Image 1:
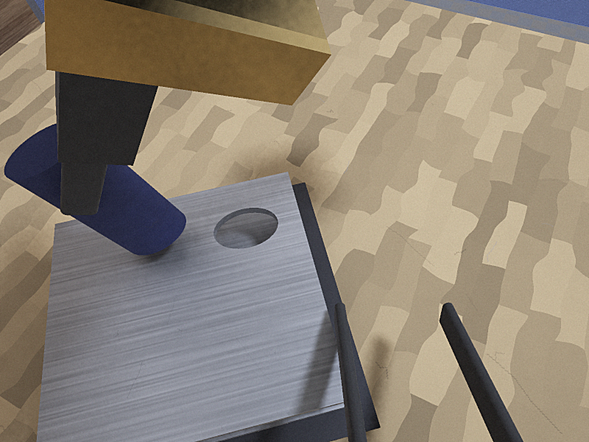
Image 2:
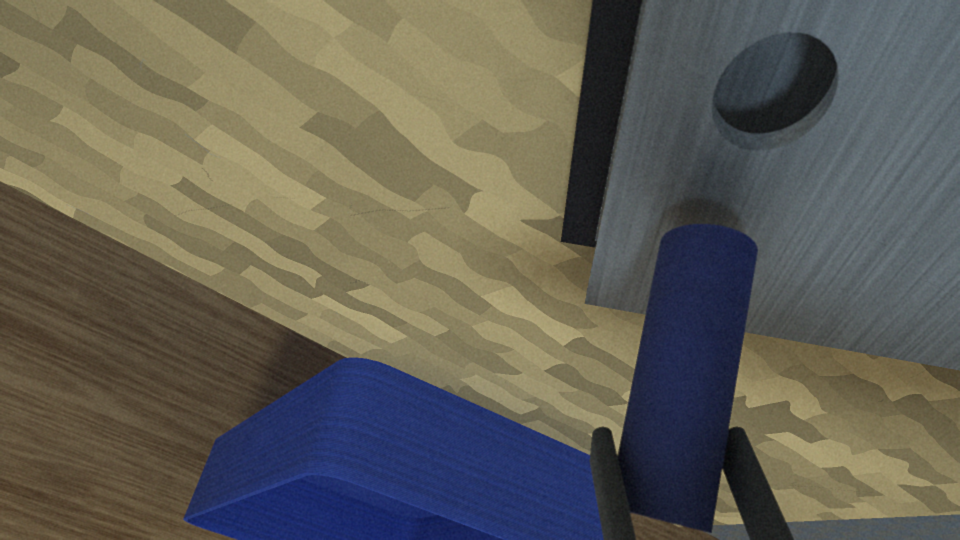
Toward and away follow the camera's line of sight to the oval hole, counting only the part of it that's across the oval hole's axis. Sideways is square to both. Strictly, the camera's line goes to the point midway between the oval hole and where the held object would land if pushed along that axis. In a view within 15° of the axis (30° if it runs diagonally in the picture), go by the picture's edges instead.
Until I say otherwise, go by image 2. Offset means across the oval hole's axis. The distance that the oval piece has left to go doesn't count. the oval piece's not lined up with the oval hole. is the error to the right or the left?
to the left

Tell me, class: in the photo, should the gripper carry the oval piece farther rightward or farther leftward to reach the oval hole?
It should carry it farther rightward.

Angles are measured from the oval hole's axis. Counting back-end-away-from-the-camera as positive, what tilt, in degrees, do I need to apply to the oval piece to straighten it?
-14 degrees

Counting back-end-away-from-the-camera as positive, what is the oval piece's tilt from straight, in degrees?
14 degrees

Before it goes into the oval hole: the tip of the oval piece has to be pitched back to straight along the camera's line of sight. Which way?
Away from the lens

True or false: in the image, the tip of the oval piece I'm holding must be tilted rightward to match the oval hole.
False

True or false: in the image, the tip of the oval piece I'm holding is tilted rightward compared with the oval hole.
True

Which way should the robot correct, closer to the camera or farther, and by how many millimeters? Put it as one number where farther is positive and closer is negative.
-30.0 mm

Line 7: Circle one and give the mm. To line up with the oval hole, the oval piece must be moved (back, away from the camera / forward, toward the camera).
Forward, toward the camera, 30.0 mm
